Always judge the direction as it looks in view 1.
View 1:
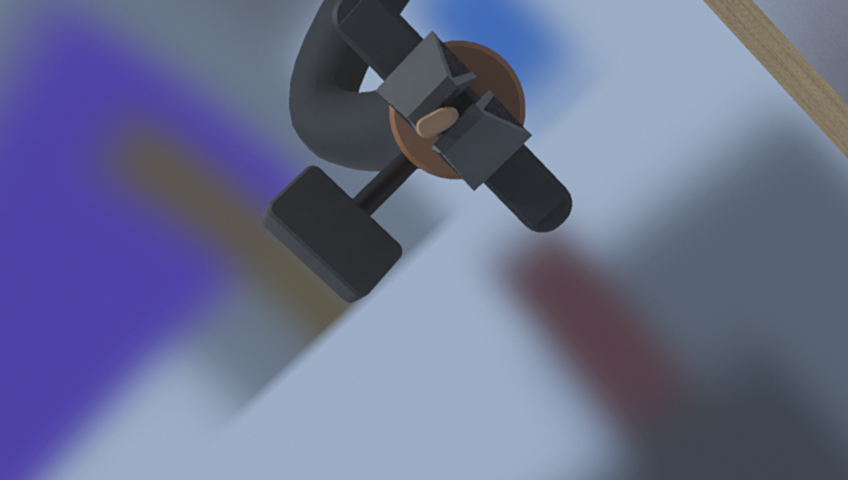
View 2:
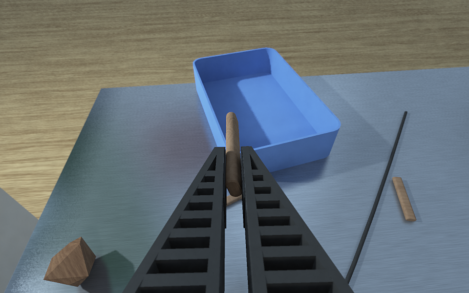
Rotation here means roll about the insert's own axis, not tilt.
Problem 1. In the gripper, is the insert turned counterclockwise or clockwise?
Clockwise

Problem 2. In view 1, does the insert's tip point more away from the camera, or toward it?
Toward

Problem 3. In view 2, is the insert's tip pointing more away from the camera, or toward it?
Away
